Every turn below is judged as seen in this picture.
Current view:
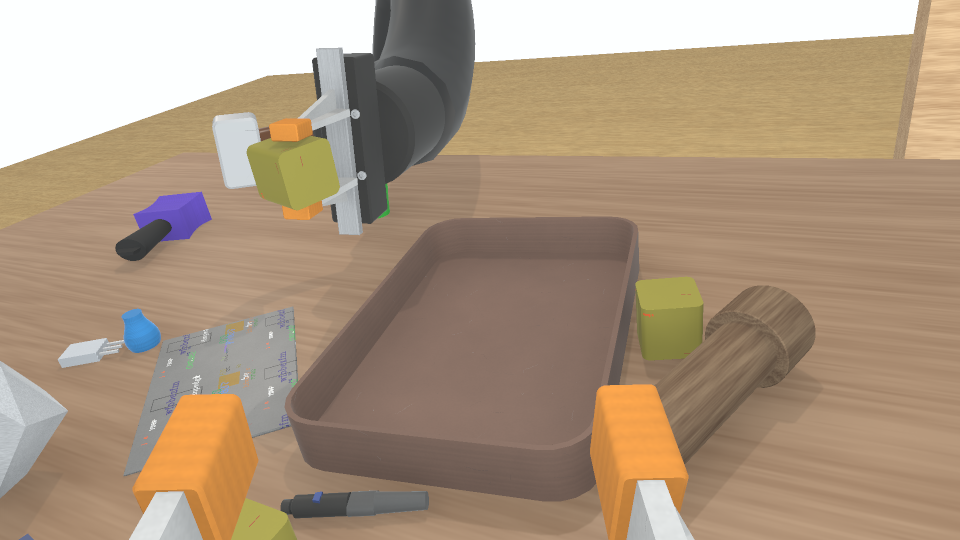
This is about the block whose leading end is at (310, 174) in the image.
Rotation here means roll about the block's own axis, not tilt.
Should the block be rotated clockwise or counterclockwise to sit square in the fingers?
clockwise
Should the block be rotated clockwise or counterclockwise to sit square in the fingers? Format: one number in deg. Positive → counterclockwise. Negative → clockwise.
-7.6
